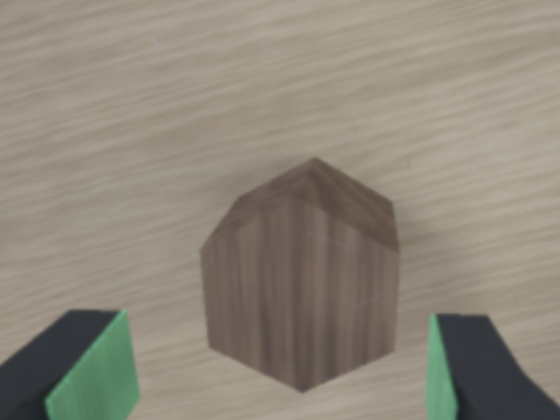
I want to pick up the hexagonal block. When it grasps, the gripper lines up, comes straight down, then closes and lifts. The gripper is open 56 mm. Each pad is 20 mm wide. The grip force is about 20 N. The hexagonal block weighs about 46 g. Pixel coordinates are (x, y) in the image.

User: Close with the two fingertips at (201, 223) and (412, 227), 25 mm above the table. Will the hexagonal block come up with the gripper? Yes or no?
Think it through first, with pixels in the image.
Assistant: Way in: clear.
The fingers overlap it by 12 mm from their tips.
Width at the pads: 48 mm
Once gripped, the pads press on it head-on.
Weight: about 46 g
Center of mass: (309, 267), 16 mm horizontally from the middle of where it's gripped
The pads can hold that.
Answer: Yes
